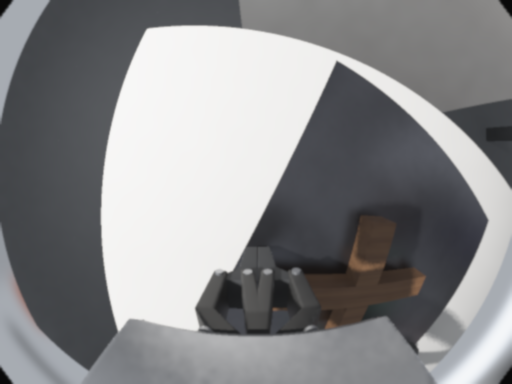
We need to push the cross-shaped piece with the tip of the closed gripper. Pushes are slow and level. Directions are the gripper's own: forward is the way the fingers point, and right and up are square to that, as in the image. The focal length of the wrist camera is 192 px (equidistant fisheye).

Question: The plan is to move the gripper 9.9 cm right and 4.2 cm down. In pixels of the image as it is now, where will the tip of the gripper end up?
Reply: (366, 290)

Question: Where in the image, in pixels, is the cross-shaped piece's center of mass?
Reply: (357, 289)

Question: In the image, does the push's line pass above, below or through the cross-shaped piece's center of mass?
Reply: Through it

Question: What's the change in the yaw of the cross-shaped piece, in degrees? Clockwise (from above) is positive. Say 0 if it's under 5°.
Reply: 0
